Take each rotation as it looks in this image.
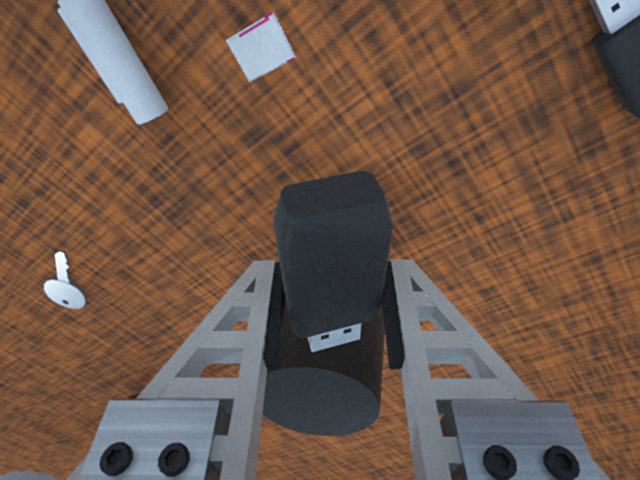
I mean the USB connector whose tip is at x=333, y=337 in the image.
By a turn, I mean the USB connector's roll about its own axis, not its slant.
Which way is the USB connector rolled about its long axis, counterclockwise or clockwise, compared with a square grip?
Counterclockwise
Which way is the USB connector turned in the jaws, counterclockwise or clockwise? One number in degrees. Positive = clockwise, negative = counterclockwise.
-16
